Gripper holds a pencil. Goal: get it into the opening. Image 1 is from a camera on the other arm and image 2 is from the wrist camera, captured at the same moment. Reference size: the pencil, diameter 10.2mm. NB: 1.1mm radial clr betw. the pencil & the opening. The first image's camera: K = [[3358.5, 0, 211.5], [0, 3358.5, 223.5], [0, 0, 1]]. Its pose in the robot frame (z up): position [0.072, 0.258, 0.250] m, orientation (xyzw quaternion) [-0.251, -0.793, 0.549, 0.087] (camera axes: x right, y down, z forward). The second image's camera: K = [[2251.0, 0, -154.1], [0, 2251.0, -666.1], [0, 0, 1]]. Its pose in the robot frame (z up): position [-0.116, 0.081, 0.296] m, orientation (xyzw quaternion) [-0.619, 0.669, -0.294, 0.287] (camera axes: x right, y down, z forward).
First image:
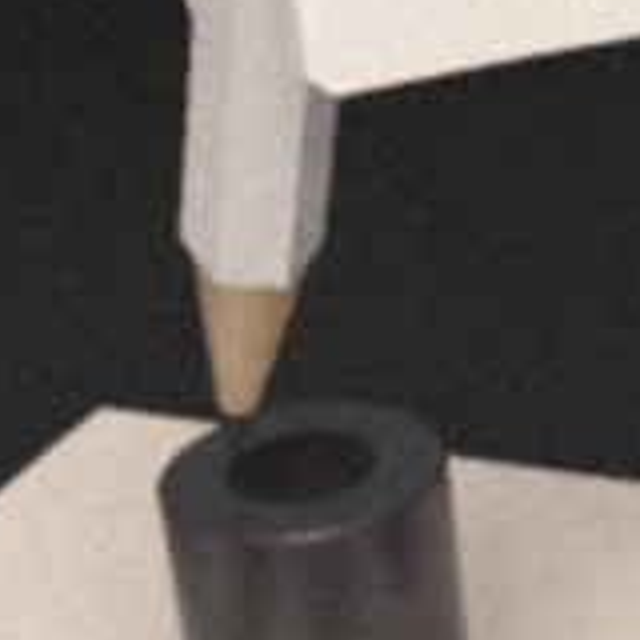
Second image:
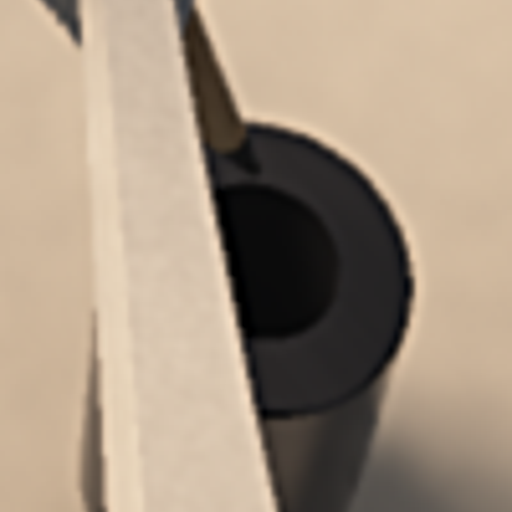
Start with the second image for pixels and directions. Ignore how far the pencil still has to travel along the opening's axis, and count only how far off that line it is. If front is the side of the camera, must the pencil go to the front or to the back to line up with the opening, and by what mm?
To the front, 5.1 mm.

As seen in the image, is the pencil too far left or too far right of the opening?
Too far left

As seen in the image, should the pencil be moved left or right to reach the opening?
Right

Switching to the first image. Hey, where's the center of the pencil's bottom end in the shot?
(234, 448)

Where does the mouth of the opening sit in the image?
(300, 466)

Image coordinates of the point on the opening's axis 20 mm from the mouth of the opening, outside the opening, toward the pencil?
(267, 234)

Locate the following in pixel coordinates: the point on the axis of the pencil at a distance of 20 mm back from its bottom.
(248, 276)

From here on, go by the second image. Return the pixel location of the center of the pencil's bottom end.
(254, 170)

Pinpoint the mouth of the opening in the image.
(257, 259)

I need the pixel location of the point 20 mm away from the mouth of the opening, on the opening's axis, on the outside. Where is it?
(287, 122)

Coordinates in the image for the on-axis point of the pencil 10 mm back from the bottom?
(205, 106)

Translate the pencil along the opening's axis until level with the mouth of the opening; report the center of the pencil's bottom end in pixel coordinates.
(250, 192)

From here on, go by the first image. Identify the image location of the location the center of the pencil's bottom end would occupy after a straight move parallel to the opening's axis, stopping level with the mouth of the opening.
(240, 486)
